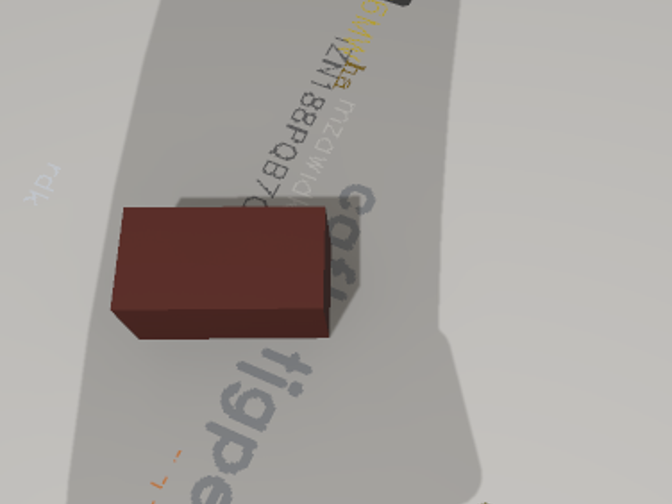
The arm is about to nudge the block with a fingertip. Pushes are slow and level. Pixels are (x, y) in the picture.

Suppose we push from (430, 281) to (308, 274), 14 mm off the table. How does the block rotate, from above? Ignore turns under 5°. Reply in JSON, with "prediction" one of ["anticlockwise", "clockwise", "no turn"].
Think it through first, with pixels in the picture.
In the picture, it goes mostly left.
The center of mass is at (229, 274).
The push's line passes through the center of mass.
Pushing left, through the center of mass, slides it with almost no turn.
Answer: {"prediction": "no turn"}
